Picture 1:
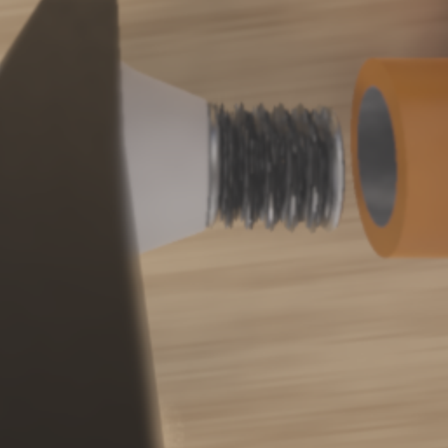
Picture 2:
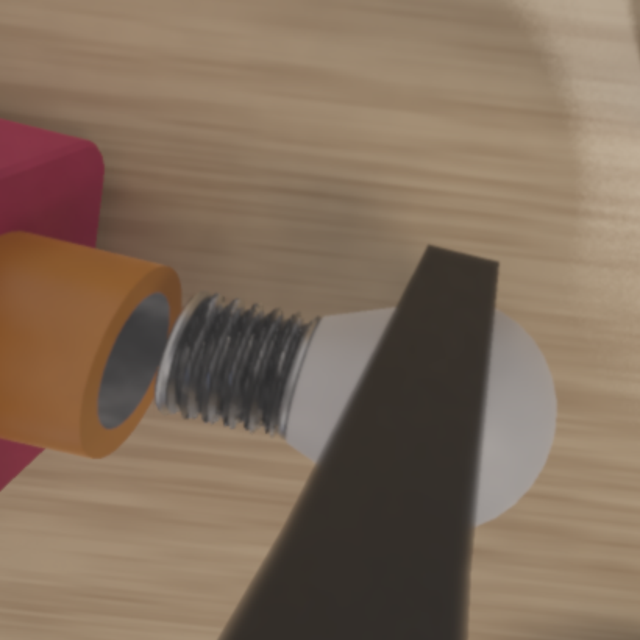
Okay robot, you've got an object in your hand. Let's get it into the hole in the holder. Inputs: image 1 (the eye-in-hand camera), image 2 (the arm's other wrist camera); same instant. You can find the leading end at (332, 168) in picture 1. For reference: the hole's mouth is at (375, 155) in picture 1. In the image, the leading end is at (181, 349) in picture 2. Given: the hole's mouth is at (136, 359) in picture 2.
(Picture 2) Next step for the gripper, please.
Tilt the object's tail end 2 degrees closer to the camera, pivoting on its leading end. Shift the object 2.5 mm down in the image. Then push it straight in.
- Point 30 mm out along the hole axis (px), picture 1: (147, 155)
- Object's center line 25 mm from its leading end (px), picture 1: (144, 162)
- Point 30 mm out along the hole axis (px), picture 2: (357, 410)
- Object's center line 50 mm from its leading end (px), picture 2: (541, 431)
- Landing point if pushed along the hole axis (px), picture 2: (142, 340)
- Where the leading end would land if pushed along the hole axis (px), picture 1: (372, 168)
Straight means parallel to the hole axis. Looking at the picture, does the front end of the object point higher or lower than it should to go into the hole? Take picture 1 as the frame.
lower
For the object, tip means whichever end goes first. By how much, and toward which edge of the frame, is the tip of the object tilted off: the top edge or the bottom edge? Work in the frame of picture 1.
2° toward the bottom edge
